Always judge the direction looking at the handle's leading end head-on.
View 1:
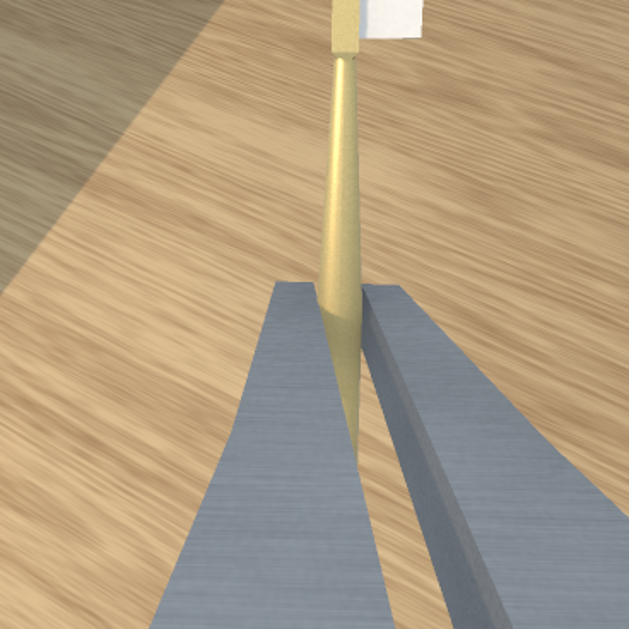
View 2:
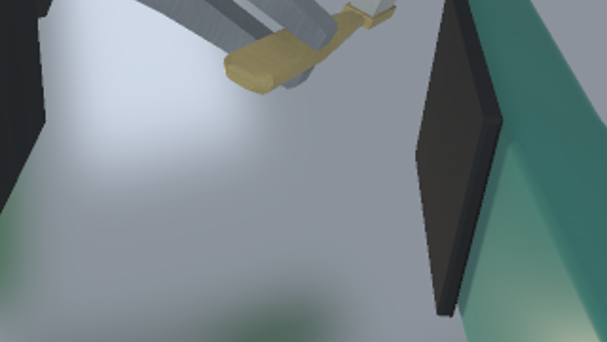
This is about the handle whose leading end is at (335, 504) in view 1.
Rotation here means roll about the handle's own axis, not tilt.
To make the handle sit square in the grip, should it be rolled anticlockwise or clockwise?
clockwise
